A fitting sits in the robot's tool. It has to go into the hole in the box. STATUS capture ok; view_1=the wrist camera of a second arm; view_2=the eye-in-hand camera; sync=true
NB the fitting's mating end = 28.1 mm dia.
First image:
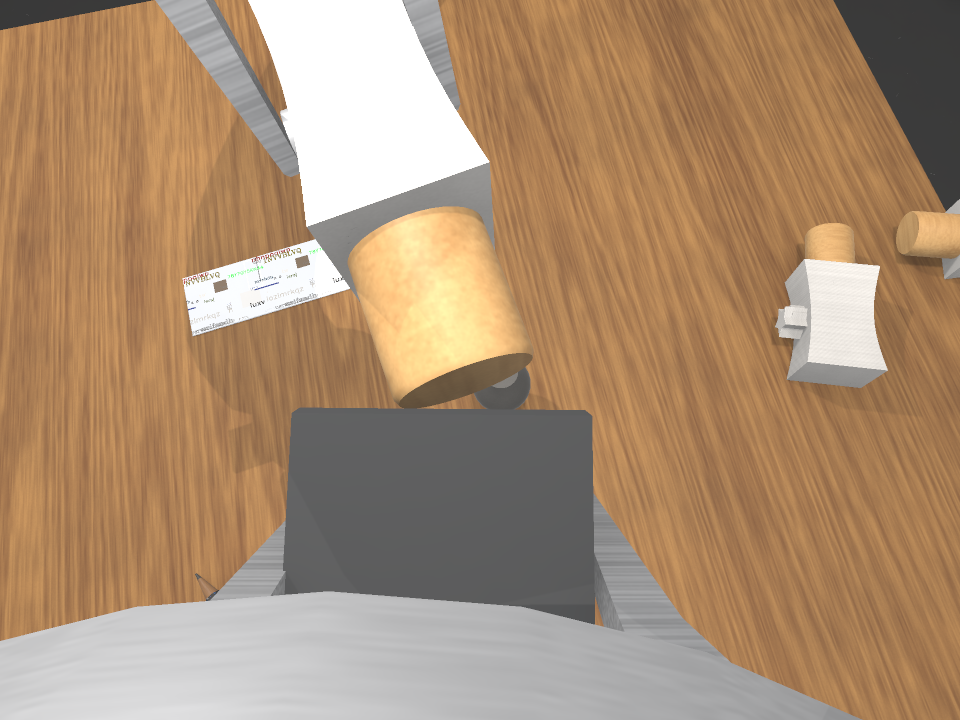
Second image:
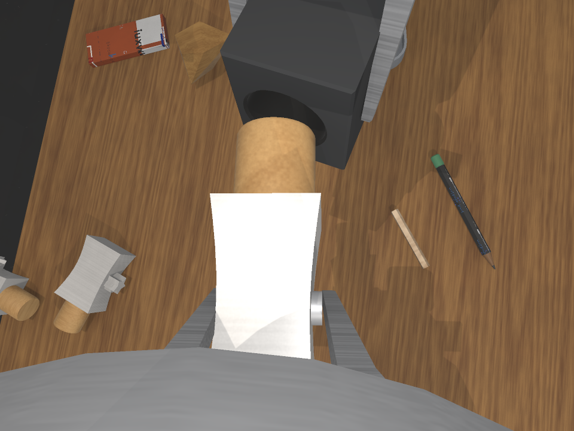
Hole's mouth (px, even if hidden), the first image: [465, 421]
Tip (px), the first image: [466, 382]
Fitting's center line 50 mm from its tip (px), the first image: [384, 157]
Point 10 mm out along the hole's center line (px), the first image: [466, 368]
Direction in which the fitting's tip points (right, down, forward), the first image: [0.34, 0.91, -0.22]
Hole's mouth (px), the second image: [284, 121]
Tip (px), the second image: [276, 135]
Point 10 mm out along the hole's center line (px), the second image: [274, 143]
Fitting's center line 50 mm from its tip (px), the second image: [271, 275]
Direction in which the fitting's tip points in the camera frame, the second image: [0.02, -0.96, 0.27]
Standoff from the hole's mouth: 7 mm
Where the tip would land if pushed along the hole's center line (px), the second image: [284, 119]
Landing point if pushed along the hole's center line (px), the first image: [465, 420]
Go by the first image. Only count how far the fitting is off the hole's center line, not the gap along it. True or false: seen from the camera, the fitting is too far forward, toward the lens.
True
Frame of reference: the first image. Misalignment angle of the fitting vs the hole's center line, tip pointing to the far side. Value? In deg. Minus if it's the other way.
-5
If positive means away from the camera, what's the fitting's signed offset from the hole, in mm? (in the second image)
-1 mm
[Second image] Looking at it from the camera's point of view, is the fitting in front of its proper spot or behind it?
front
